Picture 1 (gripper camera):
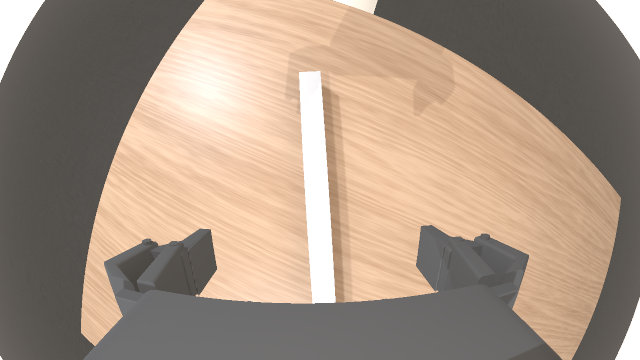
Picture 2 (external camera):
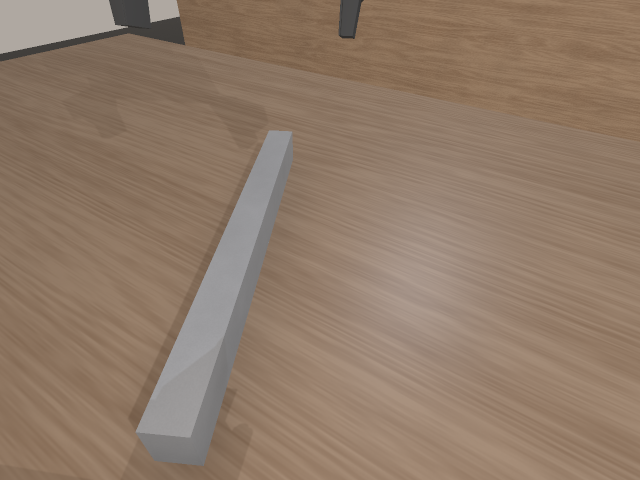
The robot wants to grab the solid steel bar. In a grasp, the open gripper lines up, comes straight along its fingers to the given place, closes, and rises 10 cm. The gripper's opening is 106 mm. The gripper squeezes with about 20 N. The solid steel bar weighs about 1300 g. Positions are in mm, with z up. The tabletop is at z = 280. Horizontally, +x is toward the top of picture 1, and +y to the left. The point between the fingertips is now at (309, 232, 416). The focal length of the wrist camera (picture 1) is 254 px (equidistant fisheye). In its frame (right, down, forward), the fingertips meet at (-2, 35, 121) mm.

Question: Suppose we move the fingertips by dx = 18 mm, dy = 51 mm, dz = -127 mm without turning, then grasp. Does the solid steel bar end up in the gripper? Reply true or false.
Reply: false

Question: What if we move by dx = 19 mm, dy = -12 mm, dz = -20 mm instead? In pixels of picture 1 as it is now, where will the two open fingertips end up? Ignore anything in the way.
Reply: (245, 213) and (424, 209)

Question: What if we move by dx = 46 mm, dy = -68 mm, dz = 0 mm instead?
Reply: (345, 161) and (510, 162)

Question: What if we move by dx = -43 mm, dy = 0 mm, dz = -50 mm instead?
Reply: (243, 295) and (388, 293)

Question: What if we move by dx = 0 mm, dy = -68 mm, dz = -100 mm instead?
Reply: (333, 231) and (441, 225)

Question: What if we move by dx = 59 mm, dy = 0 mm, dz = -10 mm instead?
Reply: (222, 141) and (409, 138)

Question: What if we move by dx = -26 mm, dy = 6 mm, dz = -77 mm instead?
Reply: (243, 263) and (373, 262)

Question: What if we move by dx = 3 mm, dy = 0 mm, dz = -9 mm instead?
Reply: (219, 242) and (412, 239)

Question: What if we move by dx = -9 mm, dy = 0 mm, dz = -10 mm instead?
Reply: (221, 263) and (410, 260)
